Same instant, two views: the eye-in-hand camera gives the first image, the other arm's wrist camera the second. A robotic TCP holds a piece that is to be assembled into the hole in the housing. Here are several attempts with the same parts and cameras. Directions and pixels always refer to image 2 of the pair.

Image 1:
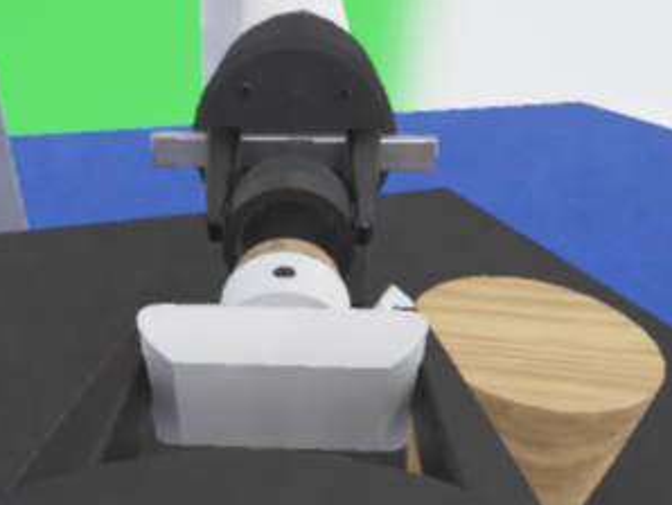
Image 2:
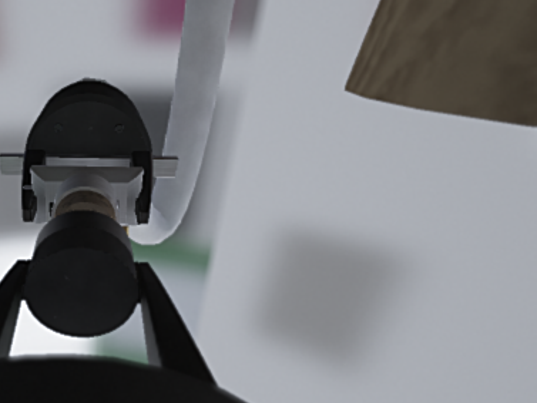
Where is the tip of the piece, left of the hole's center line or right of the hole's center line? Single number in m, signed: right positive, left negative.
0.0000
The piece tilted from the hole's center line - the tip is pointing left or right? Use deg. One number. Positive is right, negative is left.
0
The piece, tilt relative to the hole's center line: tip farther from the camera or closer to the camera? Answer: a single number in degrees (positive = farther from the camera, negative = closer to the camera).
0
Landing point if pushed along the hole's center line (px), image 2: [83, 254]

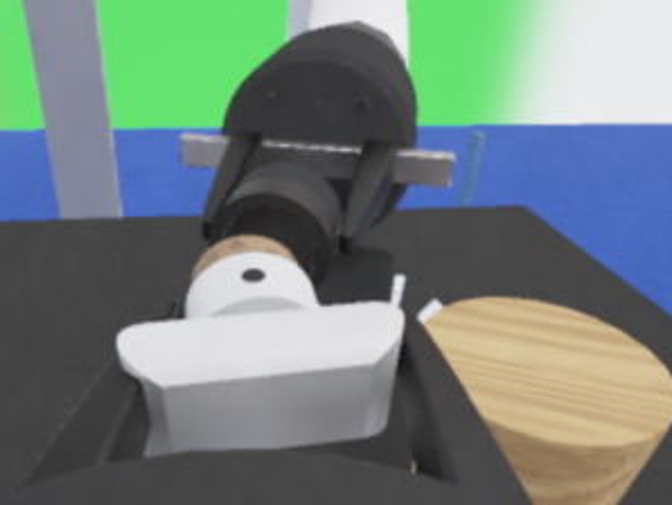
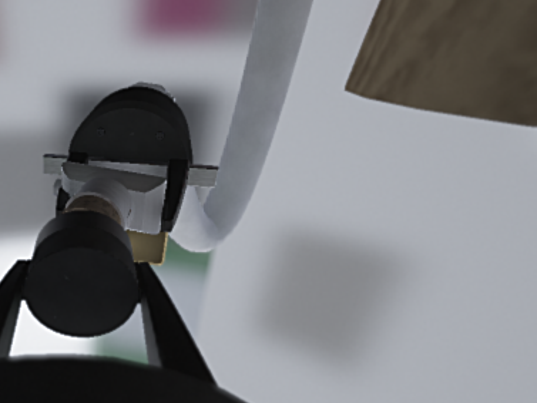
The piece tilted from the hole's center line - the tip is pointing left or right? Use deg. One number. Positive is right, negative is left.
-21
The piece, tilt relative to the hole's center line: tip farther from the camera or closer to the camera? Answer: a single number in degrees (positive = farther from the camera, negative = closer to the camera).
+6
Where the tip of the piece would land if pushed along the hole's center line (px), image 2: [82, 266]

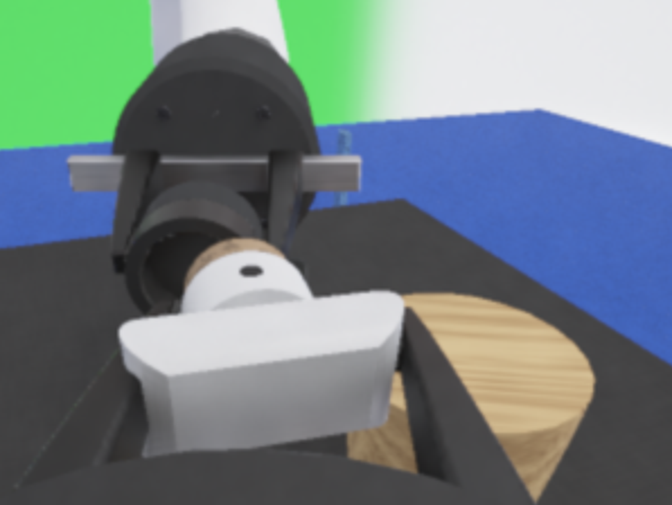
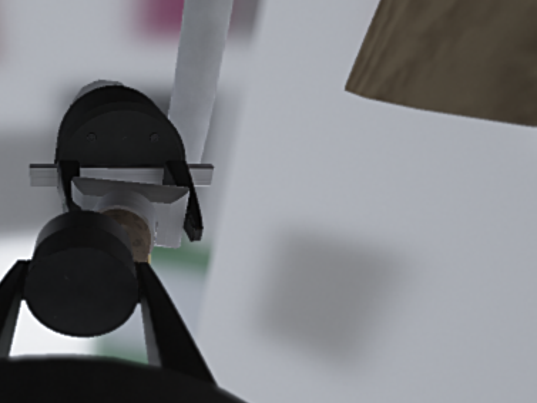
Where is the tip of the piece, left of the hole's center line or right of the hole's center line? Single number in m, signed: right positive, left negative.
+0.0116
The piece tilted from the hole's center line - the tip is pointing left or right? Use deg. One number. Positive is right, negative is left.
-12
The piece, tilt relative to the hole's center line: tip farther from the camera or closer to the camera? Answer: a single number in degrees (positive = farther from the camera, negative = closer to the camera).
0
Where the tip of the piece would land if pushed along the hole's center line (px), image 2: [115, 263]
